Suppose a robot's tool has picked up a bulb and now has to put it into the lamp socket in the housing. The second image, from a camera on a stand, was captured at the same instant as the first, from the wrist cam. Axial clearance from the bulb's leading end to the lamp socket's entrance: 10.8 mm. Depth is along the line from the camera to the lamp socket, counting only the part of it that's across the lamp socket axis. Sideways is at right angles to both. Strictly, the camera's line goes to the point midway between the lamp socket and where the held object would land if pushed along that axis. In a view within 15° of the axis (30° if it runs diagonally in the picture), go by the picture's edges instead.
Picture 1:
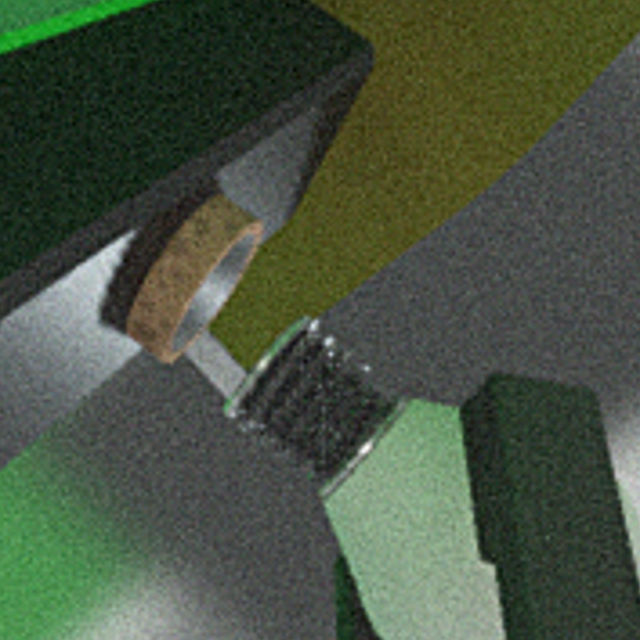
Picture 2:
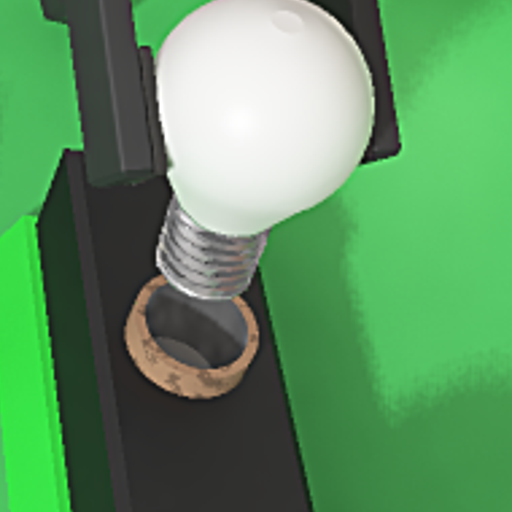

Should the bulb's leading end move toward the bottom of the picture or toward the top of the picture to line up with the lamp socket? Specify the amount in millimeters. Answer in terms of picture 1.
4 mm up

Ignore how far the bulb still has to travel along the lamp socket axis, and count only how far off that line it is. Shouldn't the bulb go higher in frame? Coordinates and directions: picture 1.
Yes

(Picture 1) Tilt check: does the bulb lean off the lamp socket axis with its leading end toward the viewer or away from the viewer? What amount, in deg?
0 deg

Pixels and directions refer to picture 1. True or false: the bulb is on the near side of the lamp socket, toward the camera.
True

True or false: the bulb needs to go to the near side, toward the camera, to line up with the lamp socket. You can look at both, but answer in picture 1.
False
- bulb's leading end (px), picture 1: (263, 364)
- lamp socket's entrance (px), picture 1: (213, 293)
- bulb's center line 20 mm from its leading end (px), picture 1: (385, 465)
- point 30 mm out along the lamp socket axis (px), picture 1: (404, 428)
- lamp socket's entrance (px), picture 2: (196, 323)
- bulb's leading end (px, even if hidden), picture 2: (203, 264)
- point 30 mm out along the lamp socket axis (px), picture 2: (251, 212)
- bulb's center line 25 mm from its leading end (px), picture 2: (239, 161)
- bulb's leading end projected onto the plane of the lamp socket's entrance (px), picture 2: (185, 303)
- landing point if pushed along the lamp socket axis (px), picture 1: (194, 315)

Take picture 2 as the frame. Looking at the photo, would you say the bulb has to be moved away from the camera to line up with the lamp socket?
No

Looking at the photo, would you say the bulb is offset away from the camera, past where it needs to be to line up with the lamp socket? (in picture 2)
Yes
